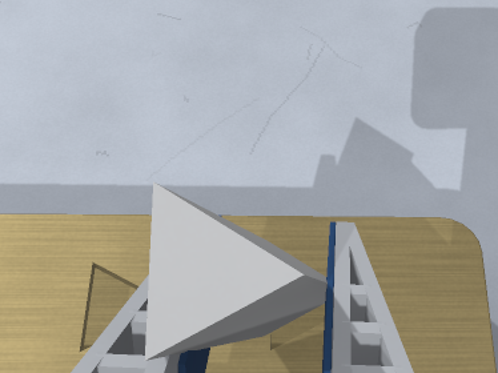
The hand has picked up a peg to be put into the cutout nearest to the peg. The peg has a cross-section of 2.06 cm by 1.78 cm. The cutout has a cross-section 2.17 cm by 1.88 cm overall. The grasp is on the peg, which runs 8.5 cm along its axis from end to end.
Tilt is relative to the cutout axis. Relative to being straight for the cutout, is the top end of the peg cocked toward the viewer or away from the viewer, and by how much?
Toward the viewer, 26°
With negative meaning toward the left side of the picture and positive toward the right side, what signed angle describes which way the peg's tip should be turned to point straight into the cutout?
-7°
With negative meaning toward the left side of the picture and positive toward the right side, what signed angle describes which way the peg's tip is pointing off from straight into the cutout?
+7°
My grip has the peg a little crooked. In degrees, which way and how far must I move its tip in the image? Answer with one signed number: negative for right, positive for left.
7°
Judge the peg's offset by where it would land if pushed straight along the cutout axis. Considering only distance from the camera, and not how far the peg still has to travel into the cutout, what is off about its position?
It is too far from the camera
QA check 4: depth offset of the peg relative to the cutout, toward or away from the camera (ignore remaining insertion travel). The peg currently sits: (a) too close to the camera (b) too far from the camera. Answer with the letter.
b
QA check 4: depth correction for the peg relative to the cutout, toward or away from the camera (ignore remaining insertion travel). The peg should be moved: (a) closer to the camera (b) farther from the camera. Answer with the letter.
a
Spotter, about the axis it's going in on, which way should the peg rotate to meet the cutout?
Counterclockwise
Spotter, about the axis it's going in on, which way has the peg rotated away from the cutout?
Clockwise
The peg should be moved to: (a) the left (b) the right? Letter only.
b
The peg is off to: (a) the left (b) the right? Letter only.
a
